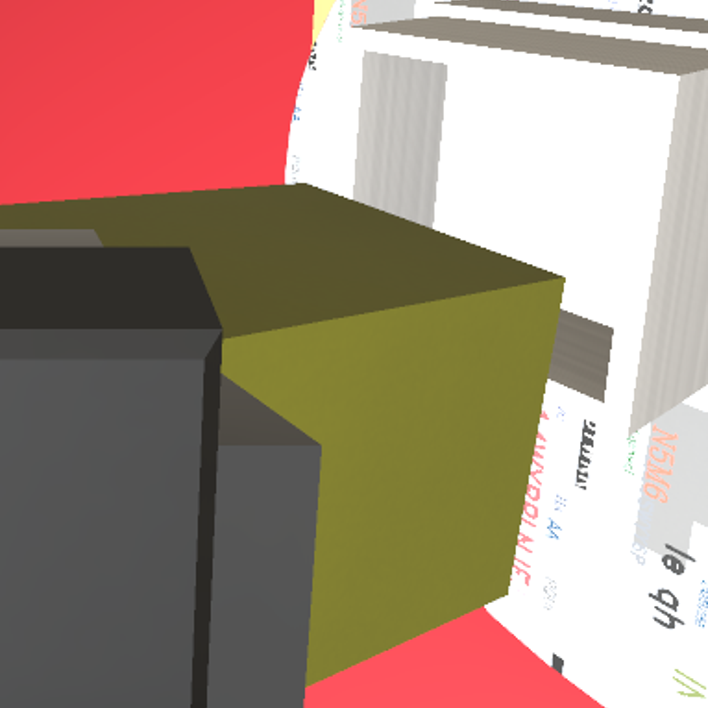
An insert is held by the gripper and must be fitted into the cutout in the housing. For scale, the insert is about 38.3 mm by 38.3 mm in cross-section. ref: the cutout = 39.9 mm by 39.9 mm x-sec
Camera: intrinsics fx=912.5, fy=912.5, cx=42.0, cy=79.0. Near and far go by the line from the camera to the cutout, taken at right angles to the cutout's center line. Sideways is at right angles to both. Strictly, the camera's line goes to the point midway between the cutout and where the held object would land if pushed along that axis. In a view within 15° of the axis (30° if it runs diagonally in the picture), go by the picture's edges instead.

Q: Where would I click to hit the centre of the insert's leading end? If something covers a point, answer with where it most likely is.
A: (401, 363)
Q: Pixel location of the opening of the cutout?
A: (472, 209)
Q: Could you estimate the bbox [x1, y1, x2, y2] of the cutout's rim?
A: [345, 49, 645, 403]
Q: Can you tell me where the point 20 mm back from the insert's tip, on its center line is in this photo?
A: (289, 389)
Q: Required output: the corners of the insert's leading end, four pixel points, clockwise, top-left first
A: (316, 192), (559, 282), (506, 576), (284, 423)
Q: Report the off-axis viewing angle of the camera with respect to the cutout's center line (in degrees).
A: 35°
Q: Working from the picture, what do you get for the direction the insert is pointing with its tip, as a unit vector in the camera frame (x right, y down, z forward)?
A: [0.86, 0.00, 0.50]
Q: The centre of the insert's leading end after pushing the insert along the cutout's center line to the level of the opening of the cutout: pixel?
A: (483, 327)
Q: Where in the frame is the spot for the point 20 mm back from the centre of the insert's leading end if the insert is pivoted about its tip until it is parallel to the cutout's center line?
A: (296, 411)
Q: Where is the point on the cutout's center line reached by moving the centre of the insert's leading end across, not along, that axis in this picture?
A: (388, 236)
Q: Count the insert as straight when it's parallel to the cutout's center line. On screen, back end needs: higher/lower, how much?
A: Lower, 7°
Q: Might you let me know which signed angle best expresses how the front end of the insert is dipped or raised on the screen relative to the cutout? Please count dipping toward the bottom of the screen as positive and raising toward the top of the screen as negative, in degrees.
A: +7°
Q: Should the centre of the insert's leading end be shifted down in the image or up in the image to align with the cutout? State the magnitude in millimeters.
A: Up, 15 mm
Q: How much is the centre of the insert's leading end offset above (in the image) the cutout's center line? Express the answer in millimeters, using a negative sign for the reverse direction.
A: -15
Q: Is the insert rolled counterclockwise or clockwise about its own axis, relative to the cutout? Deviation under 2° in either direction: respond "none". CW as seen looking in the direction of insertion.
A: none
